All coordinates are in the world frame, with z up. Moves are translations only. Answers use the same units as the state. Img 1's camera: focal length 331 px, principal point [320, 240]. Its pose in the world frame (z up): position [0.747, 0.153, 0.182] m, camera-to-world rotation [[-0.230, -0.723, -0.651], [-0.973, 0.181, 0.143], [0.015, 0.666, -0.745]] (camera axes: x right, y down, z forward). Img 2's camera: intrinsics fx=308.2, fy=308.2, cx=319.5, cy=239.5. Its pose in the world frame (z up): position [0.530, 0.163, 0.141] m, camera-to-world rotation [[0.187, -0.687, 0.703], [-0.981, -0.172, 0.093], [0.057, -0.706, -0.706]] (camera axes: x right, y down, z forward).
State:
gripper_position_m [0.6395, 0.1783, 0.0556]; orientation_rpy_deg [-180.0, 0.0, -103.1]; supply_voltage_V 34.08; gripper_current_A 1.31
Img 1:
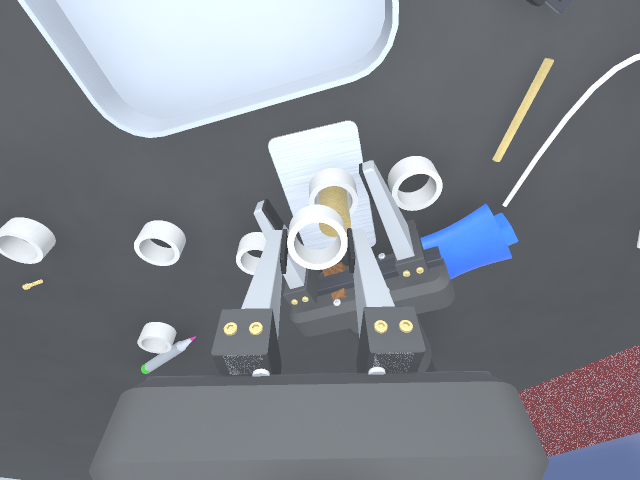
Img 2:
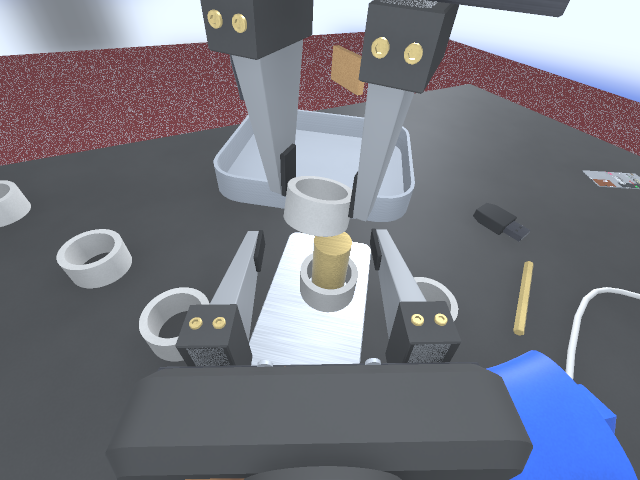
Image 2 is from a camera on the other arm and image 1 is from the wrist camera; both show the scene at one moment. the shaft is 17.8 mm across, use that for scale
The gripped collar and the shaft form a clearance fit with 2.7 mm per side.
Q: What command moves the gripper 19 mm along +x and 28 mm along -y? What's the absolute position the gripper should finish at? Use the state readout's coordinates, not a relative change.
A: [0.6585, 0.1503, 0.0556]

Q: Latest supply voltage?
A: 34.08 V

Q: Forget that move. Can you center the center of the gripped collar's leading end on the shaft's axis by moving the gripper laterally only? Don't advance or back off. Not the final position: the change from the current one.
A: [-0.0045, -0.0094, 0.0000]
